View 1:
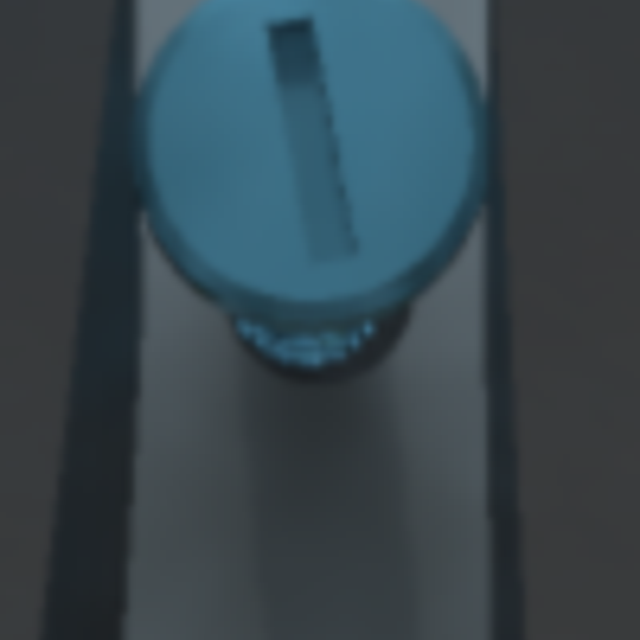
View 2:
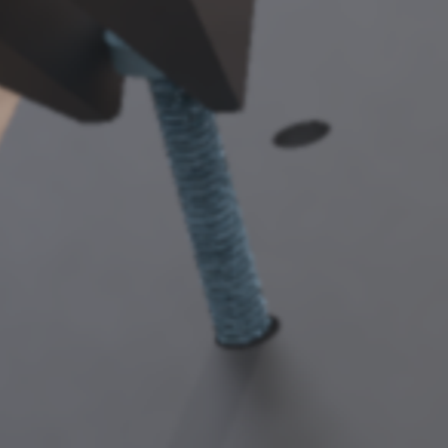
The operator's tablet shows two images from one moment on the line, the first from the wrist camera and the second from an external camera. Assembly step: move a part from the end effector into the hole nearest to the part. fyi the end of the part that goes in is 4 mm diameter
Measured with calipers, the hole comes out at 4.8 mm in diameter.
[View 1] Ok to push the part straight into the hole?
Yes. It's lined up and straight, so guide it straight in.
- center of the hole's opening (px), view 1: (319, 290)
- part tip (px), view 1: (307, 289)
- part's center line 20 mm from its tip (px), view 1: (310, 172)
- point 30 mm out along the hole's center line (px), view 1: (302, 56)
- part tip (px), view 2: (242, 329)
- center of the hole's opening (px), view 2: (247, 331)
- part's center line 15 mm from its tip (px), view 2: (192, 140)
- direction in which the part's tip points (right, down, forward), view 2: [0.23, 0.91, 0.33]
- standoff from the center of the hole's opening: 0.02 cm
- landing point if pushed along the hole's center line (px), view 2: (243, 331)
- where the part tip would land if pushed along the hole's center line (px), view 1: (307, 290)
